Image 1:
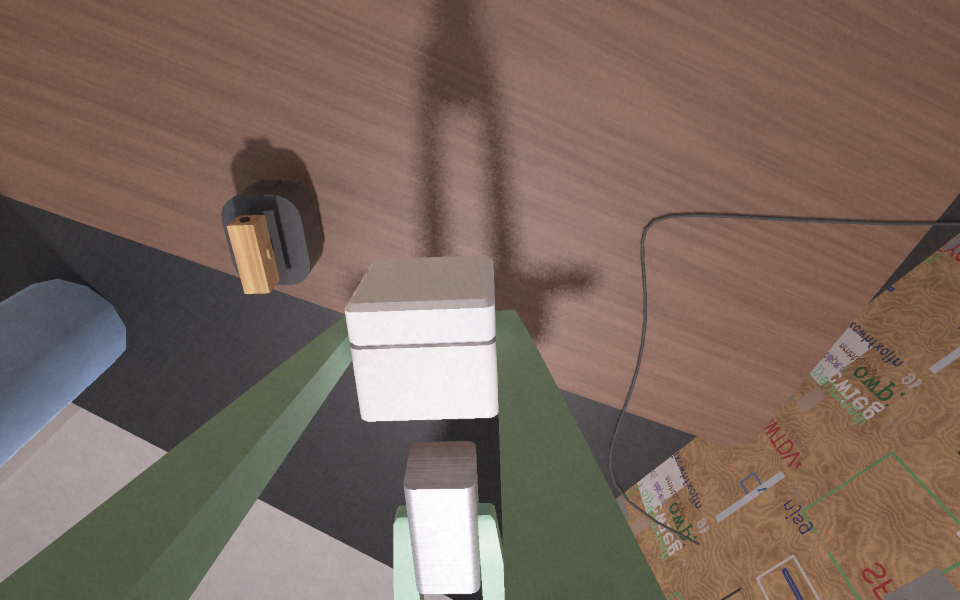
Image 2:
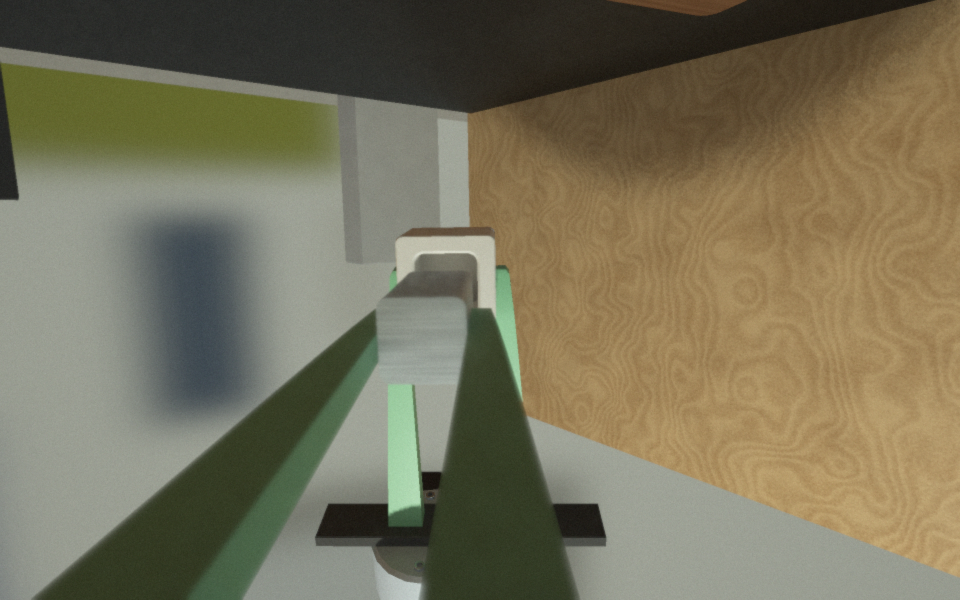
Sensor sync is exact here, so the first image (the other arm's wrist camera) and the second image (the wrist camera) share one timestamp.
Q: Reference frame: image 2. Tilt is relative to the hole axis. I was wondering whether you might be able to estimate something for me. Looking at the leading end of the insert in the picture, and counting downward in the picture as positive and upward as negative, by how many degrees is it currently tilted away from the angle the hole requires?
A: +2°
